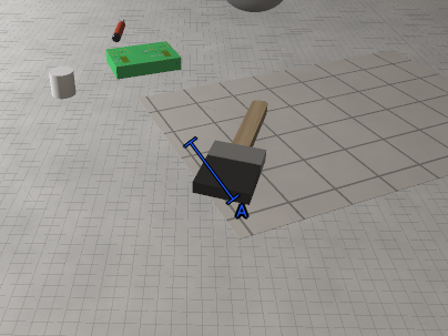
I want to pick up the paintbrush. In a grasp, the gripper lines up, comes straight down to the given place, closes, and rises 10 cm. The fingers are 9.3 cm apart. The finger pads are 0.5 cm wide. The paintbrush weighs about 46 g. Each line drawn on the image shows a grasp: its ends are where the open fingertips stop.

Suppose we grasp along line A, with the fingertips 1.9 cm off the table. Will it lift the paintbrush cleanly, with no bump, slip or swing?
No
